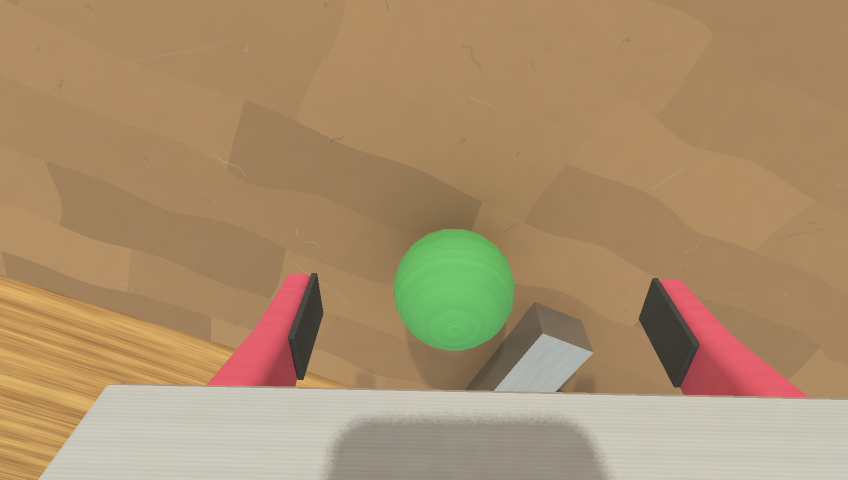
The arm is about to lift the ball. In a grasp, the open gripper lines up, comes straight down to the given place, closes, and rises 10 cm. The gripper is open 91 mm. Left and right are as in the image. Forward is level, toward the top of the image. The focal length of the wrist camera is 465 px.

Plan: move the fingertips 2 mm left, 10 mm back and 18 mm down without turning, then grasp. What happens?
It slips out of the fingers as they lift.

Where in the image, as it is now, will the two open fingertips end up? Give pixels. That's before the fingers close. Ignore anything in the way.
(330, 281) and (609, 285)
